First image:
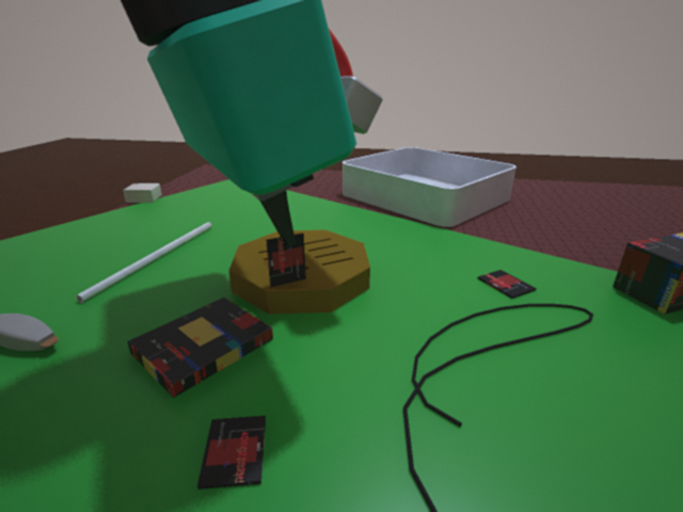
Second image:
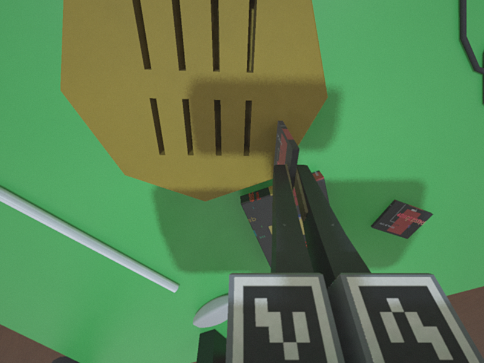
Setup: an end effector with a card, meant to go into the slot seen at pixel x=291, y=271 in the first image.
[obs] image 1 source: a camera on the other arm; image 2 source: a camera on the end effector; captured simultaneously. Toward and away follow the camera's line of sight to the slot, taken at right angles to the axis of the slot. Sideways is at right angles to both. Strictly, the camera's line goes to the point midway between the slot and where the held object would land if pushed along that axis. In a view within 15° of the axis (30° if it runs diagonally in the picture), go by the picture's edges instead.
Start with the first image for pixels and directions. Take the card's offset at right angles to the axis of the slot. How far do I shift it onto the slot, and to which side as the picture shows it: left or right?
2.8 mm to the right
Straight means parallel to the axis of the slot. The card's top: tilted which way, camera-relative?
Away from the camera.
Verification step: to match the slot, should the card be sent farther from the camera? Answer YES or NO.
YES
